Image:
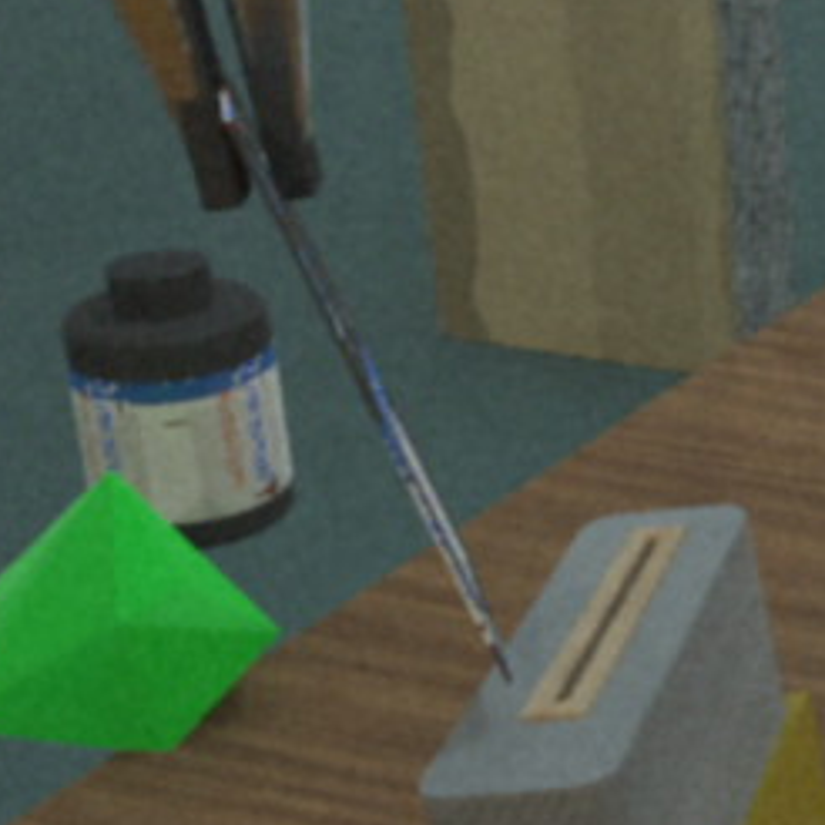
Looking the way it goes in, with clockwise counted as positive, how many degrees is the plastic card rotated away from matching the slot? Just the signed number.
-25
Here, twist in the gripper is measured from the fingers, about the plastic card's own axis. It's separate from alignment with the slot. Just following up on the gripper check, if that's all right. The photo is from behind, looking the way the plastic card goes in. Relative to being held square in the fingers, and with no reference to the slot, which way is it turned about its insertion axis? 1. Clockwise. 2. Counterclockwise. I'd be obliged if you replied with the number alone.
2
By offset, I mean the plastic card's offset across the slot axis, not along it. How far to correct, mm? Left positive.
-17.2 mm
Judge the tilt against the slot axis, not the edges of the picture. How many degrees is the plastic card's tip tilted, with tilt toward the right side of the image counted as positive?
11°
